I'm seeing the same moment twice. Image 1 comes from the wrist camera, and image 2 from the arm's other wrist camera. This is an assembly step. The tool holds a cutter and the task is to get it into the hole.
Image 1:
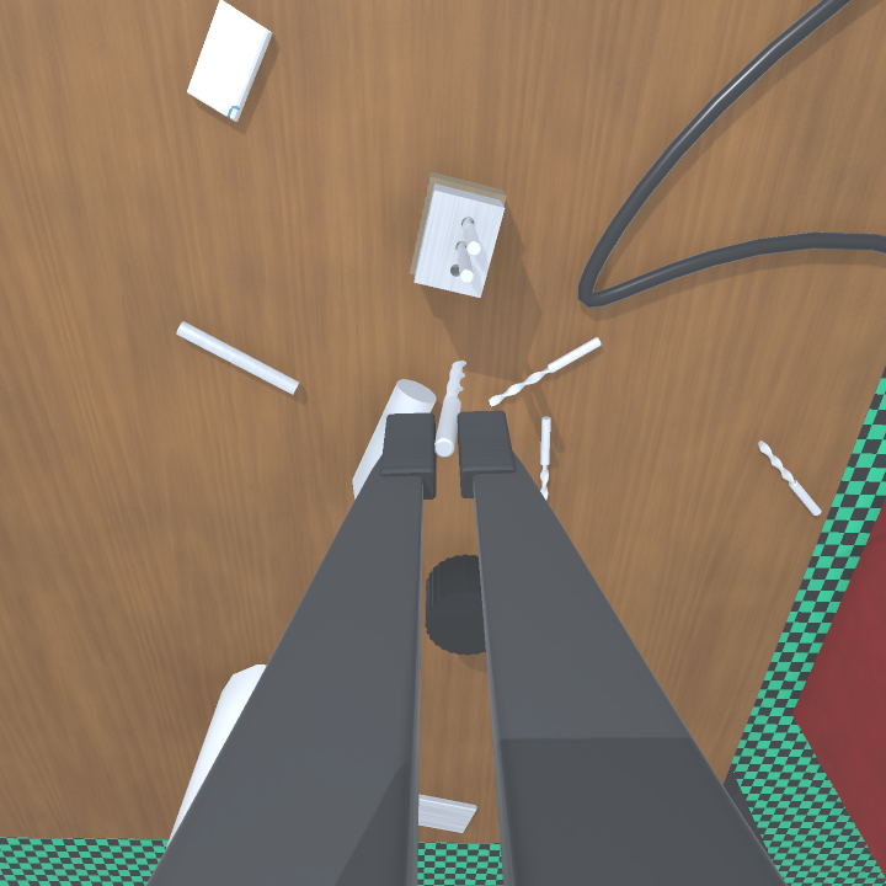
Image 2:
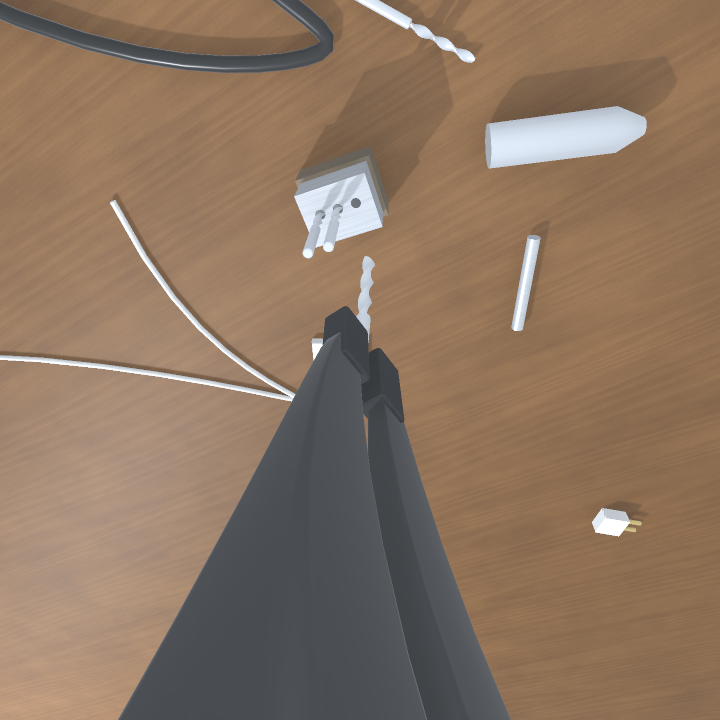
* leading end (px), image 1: (459, 364)
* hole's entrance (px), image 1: (456, 270)
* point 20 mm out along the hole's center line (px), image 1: (458, 285)
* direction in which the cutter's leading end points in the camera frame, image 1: [0.08, -0.41, 0.91]
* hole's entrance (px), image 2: (355, 203)
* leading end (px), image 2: (369, 260)
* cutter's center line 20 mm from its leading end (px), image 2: (365, 296)
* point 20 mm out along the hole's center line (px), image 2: (352, 220)
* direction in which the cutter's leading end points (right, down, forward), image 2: [0.07, -0.67, 0.74]
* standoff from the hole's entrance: 66 mm
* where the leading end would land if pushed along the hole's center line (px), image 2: (375, 193)
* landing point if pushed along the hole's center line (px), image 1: (453, 296)
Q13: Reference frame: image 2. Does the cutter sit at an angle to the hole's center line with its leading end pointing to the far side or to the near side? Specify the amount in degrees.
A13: 7° to the near side
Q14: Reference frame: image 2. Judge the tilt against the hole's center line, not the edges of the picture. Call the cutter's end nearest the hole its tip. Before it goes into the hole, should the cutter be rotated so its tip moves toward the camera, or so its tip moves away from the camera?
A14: It should be rotated so its tip moves away from the camera.
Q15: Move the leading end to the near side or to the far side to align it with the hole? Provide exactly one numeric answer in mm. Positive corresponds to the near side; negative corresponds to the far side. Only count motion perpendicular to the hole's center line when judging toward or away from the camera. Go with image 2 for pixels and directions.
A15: -5
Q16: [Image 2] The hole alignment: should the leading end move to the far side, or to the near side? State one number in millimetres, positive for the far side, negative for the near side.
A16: 5
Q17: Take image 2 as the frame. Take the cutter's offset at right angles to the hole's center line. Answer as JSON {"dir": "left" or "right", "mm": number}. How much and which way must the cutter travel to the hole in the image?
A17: {"dir": "left", "mm": 8}
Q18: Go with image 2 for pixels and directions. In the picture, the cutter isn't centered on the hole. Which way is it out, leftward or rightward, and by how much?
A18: Rightward, 8 mm
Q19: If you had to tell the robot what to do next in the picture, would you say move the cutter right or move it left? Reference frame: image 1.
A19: I'd say move it right.
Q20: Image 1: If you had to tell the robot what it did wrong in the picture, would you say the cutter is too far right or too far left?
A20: I'd say it's too far left.
